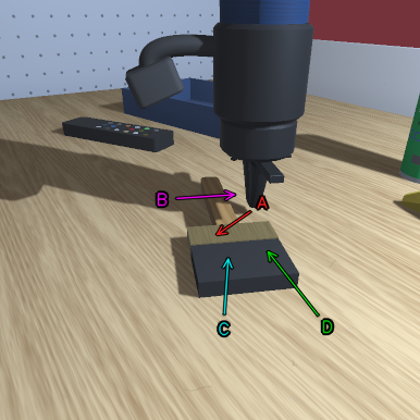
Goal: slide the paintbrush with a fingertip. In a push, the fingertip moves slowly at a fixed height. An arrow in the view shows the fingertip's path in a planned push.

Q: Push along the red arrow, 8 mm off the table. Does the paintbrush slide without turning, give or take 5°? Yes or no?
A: No
